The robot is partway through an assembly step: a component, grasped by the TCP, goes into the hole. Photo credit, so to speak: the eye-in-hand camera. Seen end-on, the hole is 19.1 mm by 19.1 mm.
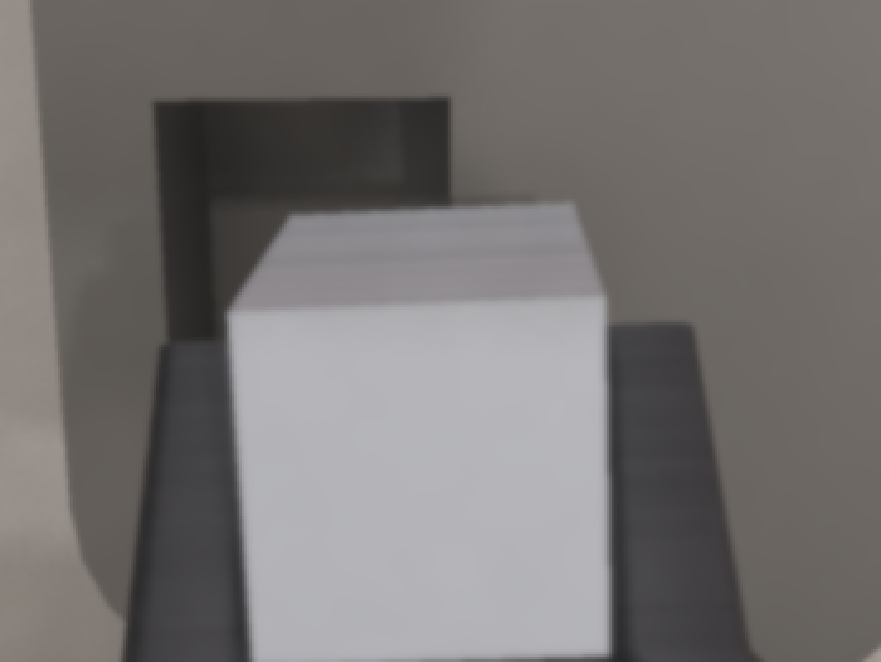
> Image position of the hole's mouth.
(305, 251)
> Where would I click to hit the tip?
(436, 349)
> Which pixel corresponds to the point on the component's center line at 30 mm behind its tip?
(425, 466)
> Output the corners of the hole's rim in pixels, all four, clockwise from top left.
(152, 100), (449, 97), (453, 398), (170, 394)
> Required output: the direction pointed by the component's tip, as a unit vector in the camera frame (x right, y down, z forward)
[0.05, -0.33, 0.94]
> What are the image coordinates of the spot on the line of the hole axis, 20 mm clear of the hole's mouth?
(235, 313)
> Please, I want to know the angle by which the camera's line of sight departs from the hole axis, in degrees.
15°
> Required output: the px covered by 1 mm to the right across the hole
15.2
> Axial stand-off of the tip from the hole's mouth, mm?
9 mm
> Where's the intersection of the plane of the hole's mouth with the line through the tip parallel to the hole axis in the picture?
(455, 319)
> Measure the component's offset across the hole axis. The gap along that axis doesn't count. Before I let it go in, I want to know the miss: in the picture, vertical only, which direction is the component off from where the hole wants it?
Down
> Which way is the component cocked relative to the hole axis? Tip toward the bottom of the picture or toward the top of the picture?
down
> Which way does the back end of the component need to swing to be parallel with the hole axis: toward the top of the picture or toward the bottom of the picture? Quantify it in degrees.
down, 2°
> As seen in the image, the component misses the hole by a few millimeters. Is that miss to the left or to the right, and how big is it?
To the right, 10 mm
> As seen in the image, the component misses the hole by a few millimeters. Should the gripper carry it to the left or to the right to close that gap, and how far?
To the left, 10 mm
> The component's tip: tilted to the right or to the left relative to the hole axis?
left
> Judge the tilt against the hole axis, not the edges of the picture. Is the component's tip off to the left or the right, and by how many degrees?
The left, 7°
